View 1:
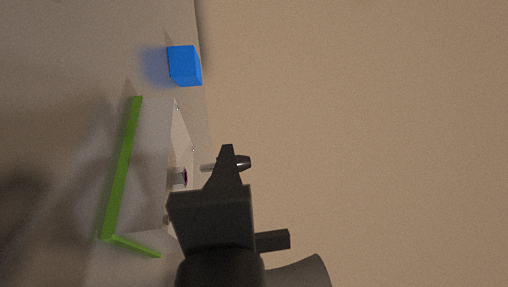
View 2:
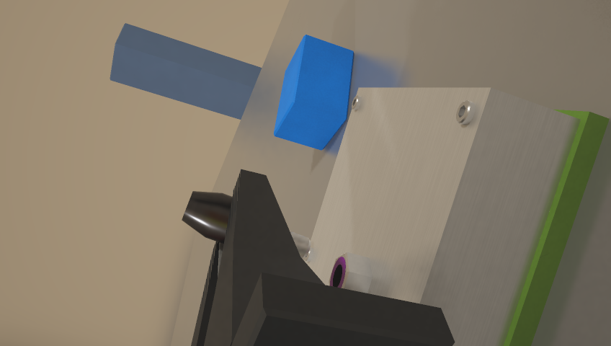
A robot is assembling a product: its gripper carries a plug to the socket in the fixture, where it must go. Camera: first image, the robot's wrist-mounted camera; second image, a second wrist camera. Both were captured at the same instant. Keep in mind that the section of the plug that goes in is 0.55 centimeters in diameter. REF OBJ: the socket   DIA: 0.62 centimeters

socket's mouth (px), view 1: (185, 177)
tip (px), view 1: (199, 168)
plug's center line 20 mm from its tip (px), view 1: (230, 164)
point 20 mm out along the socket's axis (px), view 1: (218, 173)
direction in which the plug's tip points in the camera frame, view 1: [-0.97, 0.12, -0.21]
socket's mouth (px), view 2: (337, 276)
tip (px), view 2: (308, 249)
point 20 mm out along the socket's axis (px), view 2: (262, 257)
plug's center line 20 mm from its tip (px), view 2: (235, 222)
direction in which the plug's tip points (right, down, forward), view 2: [0.92, 0.36, 0.16]
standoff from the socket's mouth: 8 mm
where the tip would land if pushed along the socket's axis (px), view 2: (335, 256)
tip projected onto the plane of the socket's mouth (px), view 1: (187, 170)
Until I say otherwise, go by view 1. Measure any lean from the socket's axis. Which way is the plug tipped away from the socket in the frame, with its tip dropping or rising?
dropping
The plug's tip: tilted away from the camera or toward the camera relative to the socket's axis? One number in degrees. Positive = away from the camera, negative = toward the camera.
-6
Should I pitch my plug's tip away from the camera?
Yes.
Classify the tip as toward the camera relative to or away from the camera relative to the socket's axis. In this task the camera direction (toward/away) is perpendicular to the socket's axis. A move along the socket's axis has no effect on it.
away
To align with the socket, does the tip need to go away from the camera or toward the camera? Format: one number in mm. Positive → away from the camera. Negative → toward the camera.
-6
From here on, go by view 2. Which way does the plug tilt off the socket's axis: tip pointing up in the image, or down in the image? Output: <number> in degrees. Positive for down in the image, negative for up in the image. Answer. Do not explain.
5
